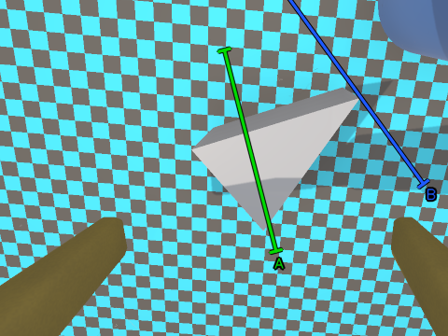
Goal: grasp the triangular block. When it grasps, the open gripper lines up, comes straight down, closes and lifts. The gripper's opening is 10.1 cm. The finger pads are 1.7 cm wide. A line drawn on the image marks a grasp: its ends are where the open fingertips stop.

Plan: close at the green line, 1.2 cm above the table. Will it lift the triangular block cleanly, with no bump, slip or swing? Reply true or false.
true
